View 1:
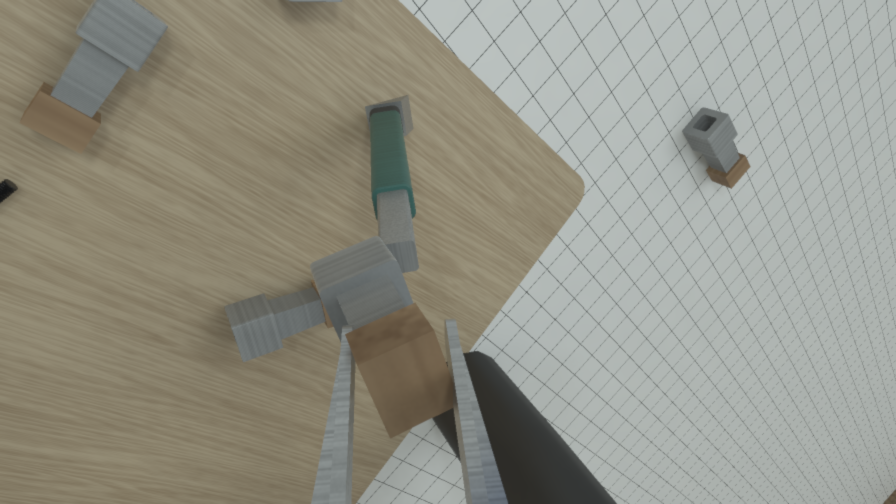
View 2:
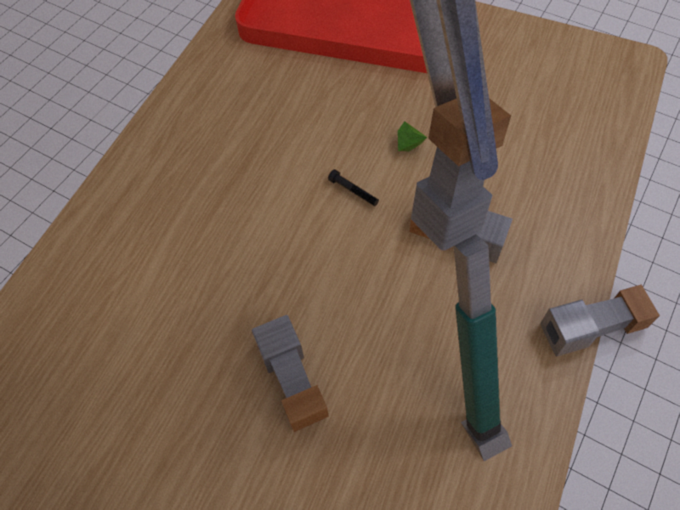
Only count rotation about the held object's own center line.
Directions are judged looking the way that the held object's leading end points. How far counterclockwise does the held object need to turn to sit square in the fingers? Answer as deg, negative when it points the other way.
-16
